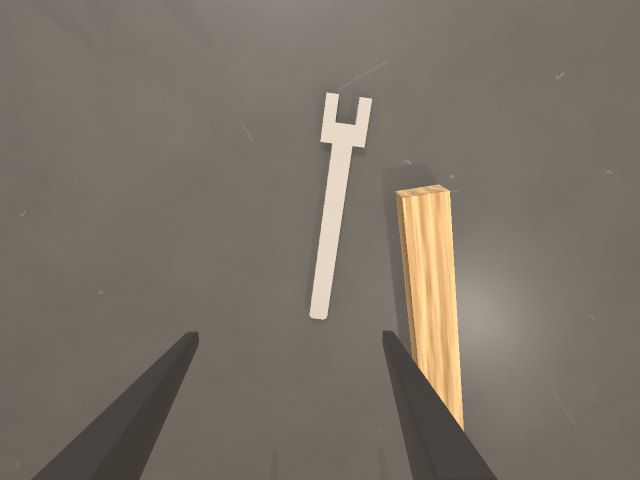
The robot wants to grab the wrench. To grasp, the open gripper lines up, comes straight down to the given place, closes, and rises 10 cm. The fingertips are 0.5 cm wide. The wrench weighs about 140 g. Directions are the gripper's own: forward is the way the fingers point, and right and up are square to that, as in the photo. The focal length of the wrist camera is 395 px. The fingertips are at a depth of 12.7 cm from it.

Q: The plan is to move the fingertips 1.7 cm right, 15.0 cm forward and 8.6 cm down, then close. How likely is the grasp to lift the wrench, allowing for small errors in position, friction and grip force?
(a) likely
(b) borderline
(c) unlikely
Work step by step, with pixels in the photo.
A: Open fingertips: (291, 331) and (369, 330)
Their height above the table: 0.6 cm
Way in: clear.
Between the pads: nothing. They close 0.8 cm to the side of it.
Answer: c

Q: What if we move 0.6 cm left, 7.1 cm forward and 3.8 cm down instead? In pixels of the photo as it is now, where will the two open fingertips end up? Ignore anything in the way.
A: (233, 329) and (346, 328)

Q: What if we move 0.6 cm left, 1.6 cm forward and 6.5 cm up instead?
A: (174, 126) and (364, 125)

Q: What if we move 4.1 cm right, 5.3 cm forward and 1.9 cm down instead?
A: (325, 311) and (452, 310)

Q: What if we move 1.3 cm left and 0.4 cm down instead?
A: (160, 346) and (342, 346)

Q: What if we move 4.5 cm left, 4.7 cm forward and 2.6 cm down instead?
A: (135, 333) and (265, 332)

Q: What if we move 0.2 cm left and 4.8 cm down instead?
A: (207, 456) and (372, 455)

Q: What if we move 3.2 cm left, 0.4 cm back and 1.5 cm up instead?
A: (84, 300) and (279, 300)

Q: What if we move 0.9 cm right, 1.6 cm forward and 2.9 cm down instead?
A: (241, 382) and (395, 382)
